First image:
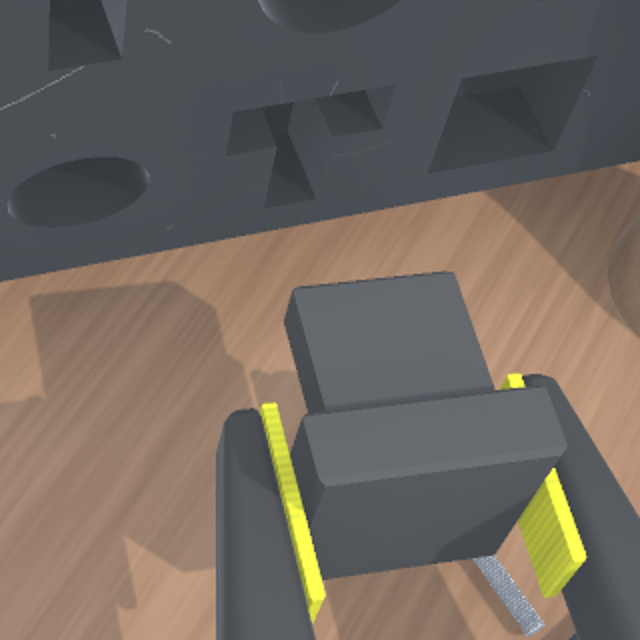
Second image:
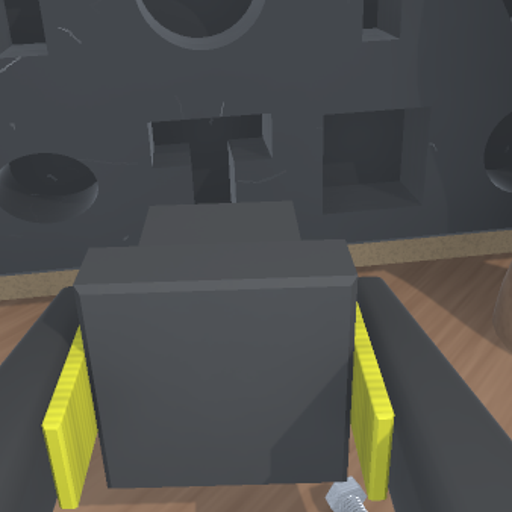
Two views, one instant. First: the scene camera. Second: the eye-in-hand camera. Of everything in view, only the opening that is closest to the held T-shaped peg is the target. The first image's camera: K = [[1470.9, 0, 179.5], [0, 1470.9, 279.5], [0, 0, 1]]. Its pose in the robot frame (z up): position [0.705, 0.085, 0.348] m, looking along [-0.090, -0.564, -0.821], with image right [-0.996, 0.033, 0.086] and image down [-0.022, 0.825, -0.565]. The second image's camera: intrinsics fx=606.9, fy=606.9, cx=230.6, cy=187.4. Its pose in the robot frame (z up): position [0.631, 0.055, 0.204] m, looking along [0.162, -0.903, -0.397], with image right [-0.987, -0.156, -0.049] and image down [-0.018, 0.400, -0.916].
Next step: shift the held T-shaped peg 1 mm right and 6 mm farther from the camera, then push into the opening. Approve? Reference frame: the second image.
Not yet. That move goes the wrong way. Swing the held T-shaped peg's back end 5.6° right, pivoting on its leading end. Move the held T-shaped peg 1 mm right and 6 mm closer to the camera. Then push it straight in.
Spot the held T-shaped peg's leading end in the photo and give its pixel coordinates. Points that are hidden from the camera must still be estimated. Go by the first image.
(355, 320)
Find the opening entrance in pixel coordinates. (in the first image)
(302, 153)
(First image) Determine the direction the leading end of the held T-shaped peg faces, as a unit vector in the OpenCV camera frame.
[-0.19, -0.82, 0.54]
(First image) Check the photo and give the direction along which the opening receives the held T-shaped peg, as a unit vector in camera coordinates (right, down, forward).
[-0.28, -0.80, 0.52]
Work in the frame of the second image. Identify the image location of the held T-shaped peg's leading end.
(224, 261)
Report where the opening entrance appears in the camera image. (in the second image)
(213, 175)
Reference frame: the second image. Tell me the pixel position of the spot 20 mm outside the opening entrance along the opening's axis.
(220, 209)
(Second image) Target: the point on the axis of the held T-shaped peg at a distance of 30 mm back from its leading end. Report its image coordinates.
(222, 359)
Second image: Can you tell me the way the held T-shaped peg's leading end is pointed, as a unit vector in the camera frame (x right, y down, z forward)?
[0.00, -0.40, 0.91]
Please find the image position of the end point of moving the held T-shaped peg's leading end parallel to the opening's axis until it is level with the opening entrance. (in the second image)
(213, 197)
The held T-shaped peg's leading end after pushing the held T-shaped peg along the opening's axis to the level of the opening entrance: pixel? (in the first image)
(294, 174)
